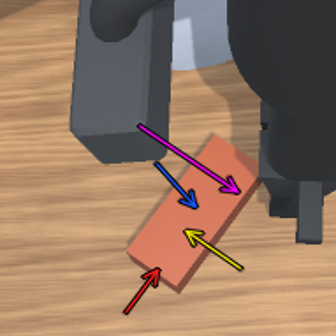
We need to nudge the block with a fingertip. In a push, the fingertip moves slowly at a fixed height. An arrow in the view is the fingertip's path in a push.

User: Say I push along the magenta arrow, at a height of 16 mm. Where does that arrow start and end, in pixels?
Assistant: From [139, 125] to [237, 191]

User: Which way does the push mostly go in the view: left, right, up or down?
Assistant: right

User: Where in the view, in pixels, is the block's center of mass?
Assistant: [197, 214]

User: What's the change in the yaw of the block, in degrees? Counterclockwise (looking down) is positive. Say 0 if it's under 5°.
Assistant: -46
